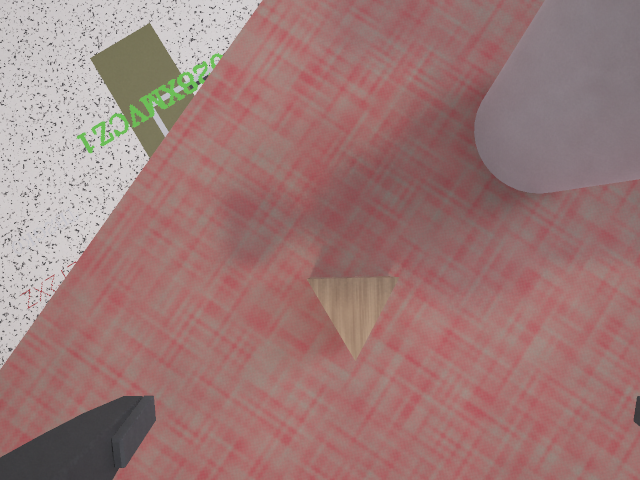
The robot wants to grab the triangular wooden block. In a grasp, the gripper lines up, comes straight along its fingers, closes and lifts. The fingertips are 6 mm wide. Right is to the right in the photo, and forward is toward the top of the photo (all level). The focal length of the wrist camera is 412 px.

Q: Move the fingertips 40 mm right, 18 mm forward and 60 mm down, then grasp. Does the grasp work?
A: No.
